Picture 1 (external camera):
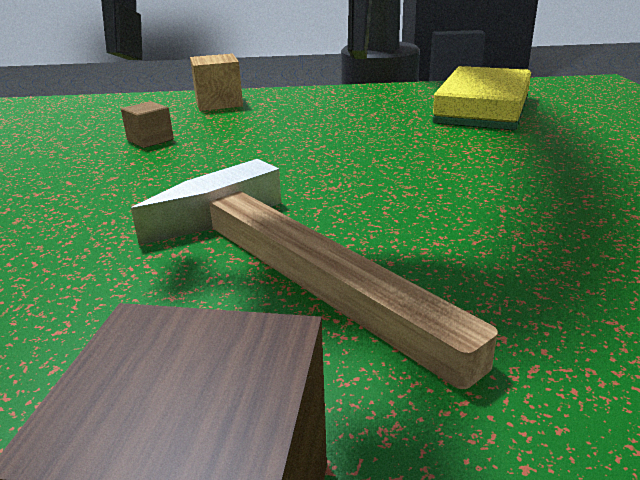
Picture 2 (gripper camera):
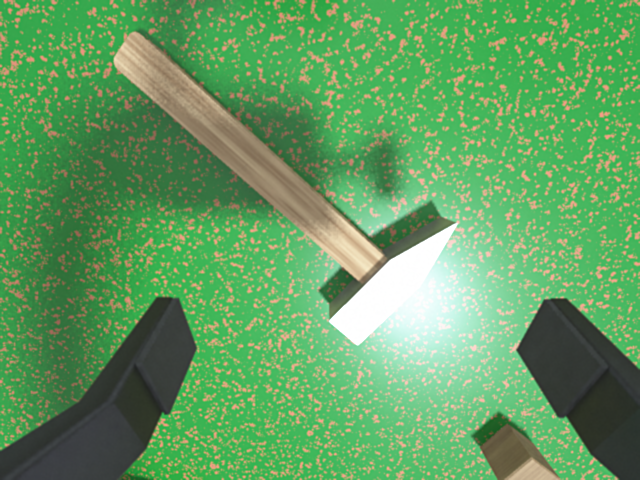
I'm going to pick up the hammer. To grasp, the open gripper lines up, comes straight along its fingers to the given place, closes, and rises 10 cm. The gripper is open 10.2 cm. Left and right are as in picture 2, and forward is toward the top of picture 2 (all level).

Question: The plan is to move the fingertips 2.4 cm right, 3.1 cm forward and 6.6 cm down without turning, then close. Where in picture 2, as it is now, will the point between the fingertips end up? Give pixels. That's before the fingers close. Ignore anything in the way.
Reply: (394, 199)

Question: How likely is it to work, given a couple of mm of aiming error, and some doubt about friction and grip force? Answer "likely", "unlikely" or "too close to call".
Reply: unlikely

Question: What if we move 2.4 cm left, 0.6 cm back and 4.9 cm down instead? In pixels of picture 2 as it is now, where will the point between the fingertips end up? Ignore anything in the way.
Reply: (293, 282)

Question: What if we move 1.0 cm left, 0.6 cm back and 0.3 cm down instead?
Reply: (322, 336)

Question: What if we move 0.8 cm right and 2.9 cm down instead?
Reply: (370, 287)
